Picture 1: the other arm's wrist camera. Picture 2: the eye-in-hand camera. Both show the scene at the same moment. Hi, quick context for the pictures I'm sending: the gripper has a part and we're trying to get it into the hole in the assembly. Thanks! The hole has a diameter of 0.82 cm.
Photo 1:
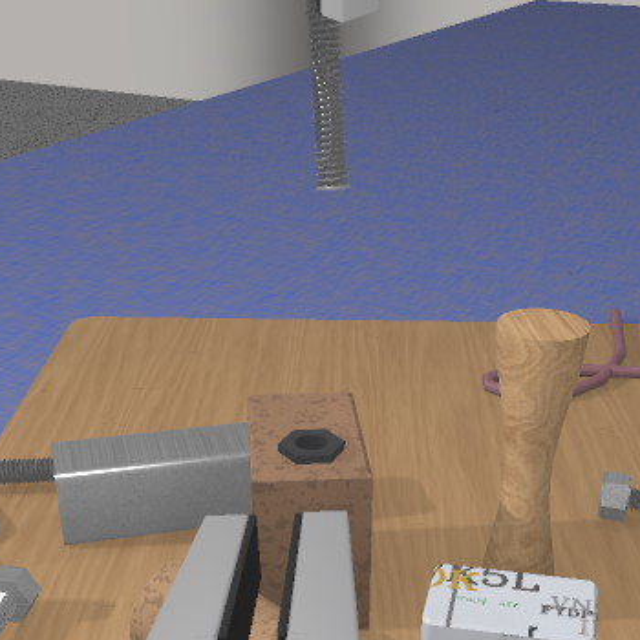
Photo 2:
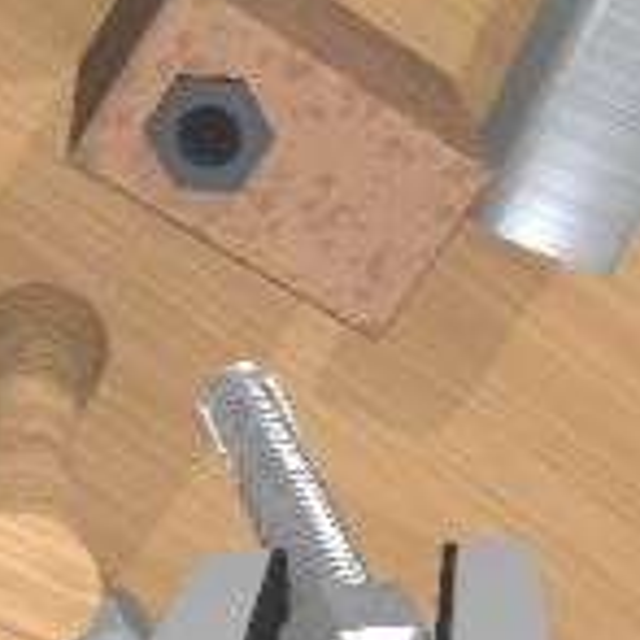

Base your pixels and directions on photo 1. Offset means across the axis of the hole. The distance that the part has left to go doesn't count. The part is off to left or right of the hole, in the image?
Right
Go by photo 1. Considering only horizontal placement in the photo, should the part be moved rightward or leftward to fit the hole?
It should be moved leftward.
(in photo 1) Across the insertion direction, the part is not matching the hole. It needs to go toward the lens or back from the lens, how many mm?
Toward the lens, 6 mm.
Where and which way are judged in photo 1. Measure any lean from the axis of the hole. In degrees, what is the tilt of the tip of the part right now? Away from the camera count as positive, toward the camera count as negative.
-10°
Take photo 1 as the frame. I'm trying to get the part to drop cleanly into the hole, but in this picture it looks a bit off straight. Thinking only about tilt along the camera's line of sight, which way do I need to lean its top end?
Toward the camera
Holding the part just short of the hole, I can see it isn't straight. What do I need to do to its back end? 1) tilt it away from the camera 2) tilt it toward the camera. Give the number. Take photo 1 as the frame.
2
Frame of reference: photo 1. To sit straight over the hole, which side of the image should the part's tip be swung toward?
Left
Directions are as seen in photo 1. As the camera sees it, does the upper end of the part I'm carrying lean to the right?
No
